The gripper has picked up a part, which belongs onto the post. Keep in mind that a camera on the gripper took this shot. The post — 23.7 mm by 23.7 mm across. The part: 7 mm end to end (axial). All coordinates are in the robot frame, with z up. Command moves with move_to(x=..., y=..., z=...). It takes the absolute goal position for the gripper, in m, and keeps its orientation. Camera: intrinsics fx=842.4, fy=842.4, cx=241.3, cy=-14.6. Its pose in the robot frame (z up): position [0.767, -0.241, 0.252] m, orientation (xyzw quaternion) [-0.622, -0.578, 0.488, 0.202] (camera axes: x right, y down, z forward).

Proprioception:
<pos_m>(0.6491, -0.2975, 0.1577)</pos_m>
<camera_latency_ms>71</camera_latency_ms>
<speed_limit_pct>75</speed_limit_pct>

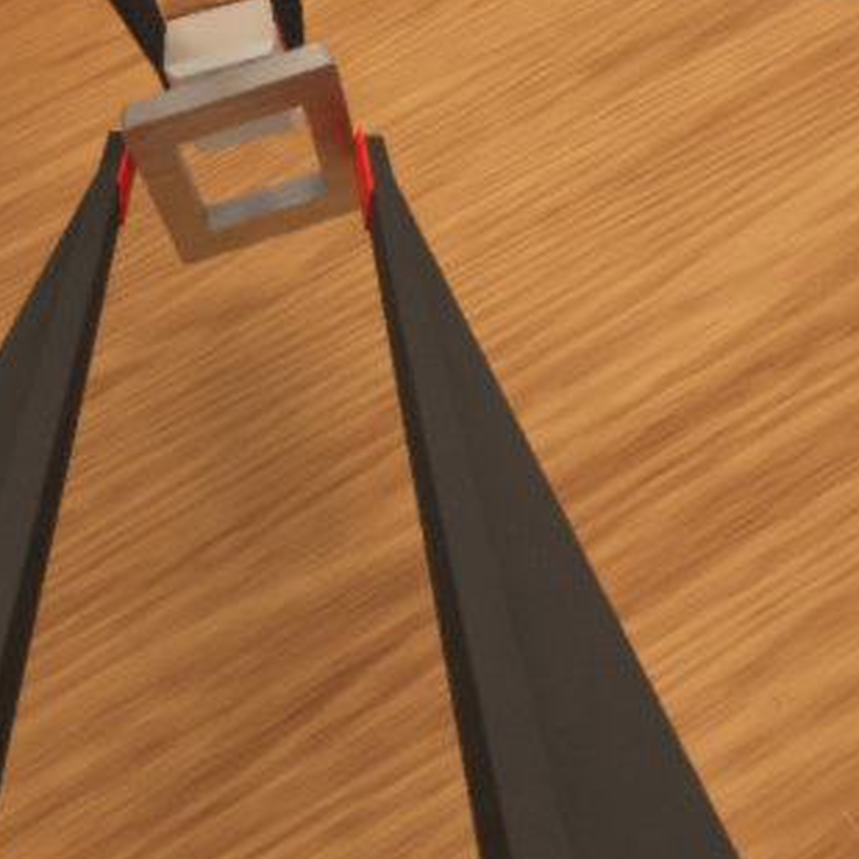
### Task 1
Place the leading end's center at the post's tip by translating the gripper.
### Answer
move_to(x=0.6347, y=-0.3026, z=0.1575)
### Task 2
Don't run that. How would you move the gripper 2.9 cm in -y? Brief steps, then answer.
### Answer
Now at (0.6491, -0.2975, 0.1577)
Move by (0.0000, -0.0290, 0.0000)
x: 0.6491 + 0.0000 = 0.6491
y: -0.2975 - 0.0290 = -0.3265
z: 0.1577 + 0.0000 = 0.1577
Answer: move_to(x=0.6491, y=-0.3265, z=0.1577)
